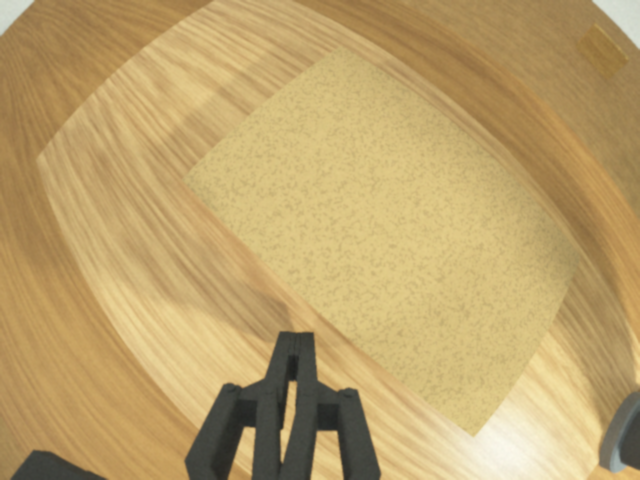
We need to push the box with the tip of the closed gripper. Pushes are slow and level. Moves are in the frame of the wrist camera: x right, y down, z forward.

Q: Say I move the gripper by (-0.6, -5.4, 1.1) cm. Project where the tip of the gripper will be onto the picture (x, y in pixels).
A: (285, 242)

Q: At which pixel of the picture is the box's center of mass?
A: (407, 226)

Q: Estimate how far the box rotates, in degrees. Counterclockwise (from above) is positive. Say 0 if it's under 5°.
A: -14
